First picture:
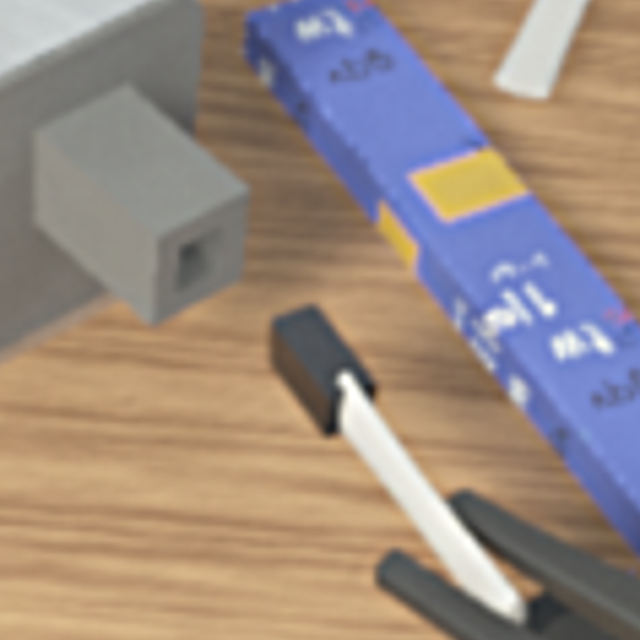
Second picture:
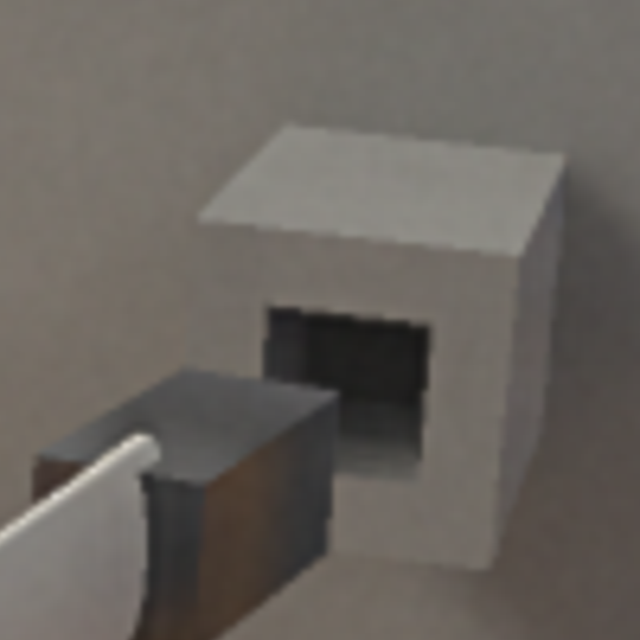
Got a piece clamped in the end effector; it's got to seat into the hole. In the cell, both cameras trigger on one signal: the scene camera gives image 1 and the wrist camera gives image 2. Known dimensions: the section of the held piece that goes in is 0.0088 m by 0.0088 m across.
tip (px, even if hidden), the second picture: (267, 452)
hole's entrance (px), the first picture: (200, 259)
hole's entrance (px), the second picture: (342, 395)
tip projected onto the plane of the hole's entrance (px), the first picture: (198, 248)
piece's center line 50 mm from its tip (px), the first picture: (443, 531)
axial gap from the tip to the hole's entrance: 23.2 mm
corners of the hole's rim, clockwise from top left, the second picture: (266, 304), (433, 324), (418, 486), (253, 466)
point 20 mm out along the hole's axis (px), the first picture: (277, 326)
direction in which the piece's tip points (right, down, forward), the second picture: [0.34, -0.24, 0.91]
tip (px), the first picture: (287, 327)

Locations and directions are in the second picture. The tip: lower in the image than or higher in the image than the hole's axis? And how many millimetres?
higher, 2.7 mm

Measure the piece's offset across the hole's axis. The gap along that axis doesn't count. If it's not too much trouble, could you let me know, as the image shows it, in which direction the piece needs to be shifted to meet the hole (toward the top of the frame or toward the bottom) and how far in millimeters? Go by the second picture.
Toward the bottom of the frame, 2.7 mm
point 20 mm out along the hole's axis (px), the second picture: (288, 485)
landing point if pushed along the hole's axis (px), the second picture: (333, 351)
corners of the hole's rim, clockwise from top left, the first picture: (178, 248), (225, 223), (222, 270), (175, 295)

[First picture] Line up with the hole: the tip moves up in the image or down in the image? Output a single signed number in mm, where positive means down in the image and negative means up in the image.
1.0

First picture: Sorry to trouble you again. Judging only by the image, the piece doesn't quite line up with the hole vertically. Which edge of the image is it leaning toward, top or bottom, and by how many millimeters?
Top, 1.0 mm
